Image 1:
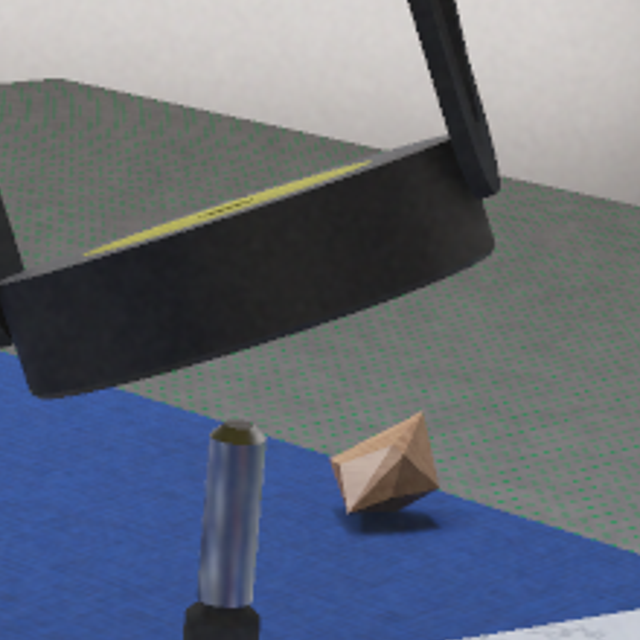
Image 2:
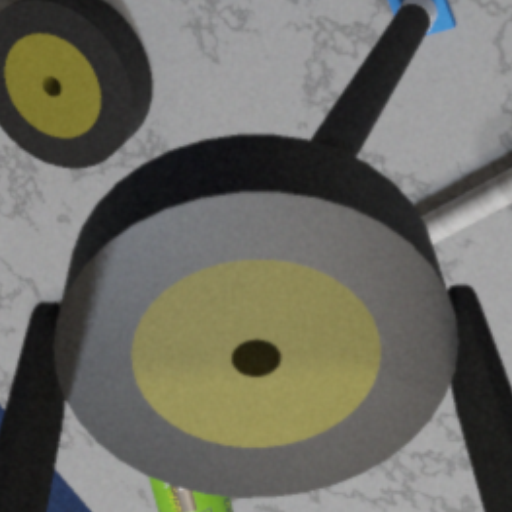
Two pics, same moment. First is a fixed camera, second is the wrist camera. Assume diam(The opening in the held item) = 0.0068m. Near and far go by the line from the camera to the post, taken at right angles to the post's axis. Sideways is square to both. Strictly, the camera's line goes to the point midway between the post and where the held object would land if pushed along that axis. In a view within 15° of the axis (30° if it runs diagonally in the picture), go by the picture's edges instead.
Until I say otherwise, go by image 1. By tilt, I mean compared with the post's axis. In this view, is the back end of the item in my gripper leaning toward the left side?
Yes
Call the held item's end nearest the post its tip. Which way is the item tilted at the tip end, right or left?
Right
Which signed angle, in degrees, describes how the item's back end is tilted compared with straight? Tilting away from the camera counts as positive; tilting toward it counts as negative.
+8.9°
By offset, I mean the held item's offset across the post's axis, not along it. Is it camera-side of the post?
No.
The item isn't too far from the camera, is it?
Yes, it is.
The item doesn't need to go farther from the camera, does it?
No, it doesn't.
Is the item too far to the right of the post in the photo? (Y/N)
Y
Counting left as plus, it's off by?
-1.7 mm
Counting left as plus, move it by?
1.7 mm
